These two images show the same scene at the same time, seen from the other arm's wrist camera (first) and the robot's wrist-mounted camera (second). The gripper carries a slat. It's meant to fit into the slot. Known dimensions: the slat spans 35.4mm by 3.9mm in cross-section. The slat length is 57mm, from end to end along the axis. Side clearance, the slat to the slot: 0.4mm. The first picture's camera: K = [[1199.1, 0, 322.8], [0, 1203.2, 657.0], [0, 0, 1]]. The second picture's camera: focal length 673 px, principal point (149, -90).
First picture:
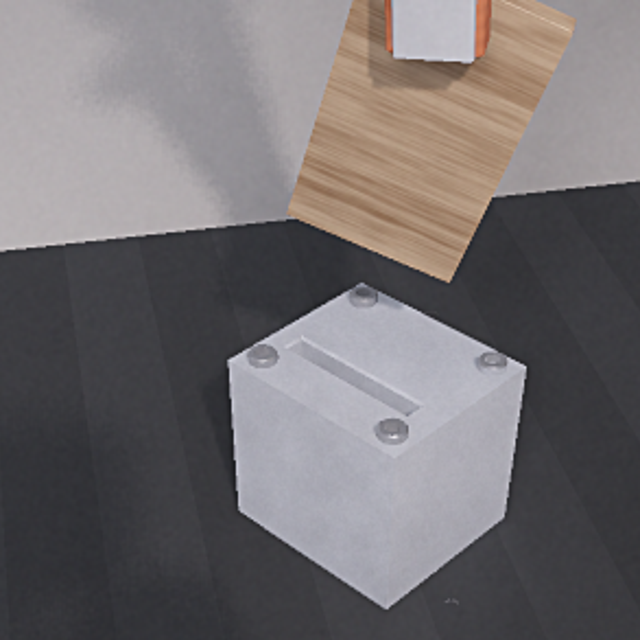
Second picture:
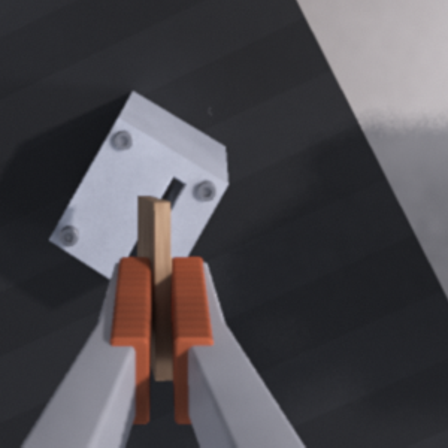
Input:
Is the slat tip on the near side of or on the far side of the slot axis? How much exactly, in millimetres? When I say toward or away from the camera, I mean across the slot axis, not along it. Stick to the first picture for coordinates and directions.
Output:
near side, 0.5 mm

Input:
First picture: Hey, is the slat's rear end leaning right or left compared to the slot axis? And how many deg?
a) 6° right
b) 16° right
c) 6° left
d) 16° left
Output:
b

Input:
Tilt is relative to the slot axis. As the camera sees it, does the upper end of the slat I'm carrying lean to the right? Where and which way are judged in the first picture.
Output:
Yes

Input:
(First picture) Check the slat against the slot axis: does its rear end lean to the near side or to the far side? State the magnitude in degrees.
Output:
near side, 14°

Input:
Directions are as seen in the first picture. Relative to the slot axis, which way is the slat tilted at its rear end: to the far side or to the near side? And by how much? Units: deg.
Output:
near side, 14°

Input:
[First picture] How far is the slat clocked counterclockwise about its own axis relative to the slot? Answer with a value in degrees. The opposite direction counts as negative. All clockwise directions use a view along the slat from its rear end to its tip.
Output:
30

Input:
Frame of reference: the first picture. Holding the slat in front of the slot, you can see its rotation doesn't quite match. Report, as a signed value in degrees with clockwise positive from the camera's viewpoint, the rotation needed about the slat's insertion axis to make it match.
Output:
+30 degrees
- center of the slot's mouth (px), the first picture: (352, 374)
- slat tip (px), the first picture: (370, 243)
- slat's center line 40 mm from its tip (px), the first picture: (438, 72)
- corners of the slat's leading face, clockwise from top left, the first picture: (291, 202), (452, 270), (449, 283), (286, 214)
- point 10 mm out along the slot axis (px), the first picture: (353, 335)
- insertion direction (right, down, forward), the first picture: [0.00, 0.66, 0.75]
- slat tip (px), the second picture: (143, 258)
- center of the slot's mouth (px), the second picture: (153, 225)
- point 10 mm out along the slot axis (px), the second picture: (150, 238)
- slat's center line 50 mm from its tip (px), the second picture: (160, 282)
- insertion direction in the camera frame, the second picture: [0.09, 0.05, 0.99]
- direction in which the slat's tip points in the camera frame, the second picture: [-0.08, 0.36, 0.93]
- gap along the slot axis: 31.9 mm
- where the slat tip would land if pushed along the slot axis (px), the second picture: (152, 216)
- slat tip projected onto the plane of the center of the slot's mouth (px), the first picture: (366, 376)
